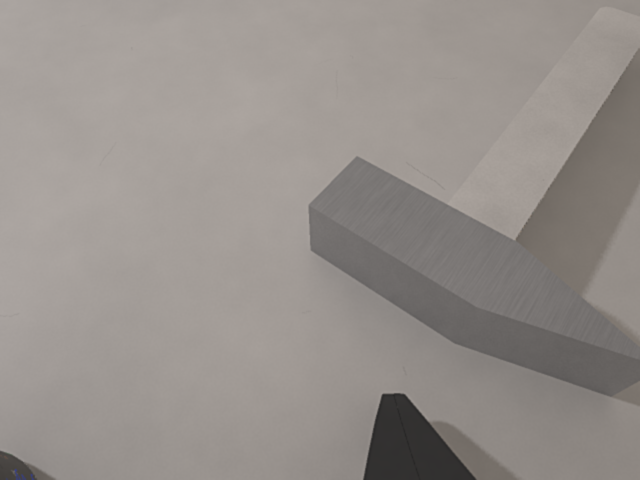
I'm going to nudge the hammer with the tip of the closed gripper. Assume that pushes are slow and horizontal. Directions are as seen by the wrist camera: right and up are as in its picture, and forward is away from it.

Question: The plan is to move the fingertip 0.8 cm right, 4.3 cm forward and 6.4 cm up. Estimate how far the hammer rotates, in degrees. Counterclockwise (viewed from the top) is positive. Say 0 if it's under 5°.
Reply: -26

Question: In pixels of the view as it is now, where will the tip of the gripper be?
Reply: [395, 216]

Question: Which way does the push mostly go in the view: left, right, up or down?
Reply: up

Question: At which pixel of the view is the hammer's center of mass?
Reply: [450, 250]

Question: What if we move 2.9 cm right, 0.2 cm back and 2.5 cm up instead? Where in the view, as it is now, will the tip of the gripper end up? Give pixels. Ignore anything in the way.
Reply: [479, 328]

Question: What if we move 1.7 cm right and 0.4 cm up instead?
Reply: [442, 389]

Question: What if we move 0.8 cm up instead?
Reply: [392, 376]
